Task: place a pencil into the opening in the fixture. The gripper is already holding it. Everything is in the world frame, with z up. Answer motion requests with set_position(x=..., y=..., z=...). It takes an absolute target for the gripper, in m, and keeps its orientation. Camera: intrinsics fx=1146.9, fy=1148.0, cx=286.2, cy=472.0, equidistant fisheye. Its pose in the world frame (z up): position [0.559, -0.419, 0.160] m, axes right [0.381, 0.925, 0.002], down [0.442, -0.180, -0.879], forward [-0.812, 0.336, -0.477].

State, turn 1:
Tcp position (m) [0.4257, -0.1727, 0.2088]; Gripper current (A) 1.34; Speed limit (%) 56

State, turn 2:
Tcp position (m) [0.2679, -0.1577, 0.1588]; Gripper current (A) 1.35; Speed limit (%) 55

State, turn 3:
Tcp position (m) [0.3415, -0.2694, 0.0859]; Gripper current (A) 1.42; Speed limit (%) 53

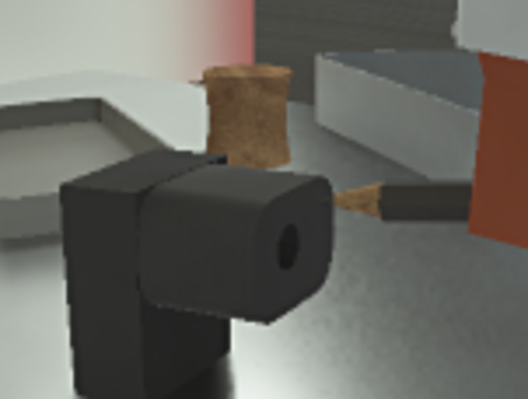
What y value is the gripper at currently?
-0.2694 m
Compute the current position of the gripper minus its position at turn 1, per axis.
[-0.0842, -0.0967, -0.1229]
